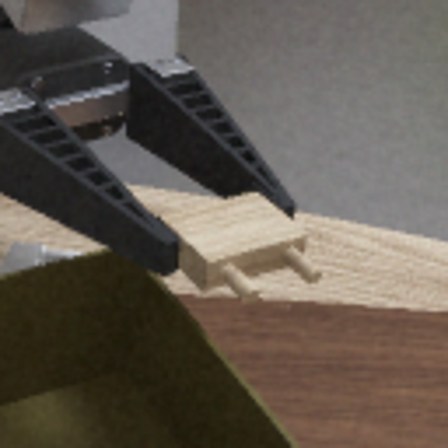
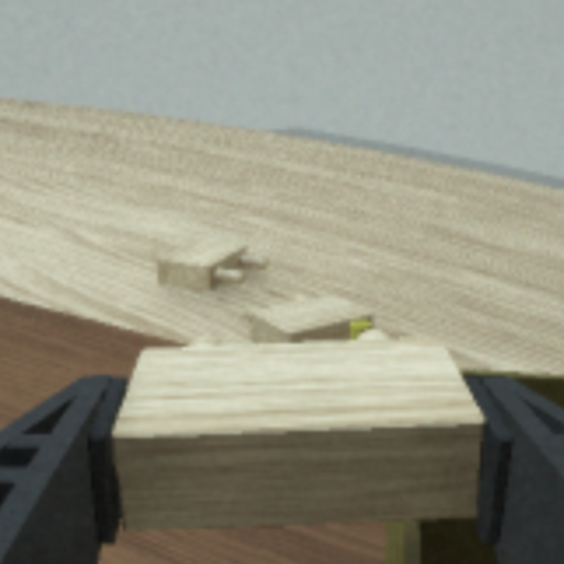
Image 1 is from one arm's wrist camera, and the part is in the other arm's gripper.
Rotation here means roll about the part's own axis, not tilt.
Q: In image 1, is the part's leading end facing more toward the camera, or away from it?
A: Toward
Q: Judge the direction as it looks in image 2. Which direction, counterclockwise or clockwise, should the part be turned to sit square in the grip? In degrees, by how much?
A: 3° clockwise
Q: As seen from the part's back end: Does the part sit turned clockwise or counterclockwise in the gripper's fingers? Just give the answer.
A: Counterclockwise
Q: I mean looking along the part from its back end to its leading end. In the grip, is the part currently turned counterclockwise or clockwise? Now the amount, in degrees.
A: 3° counterclockwise
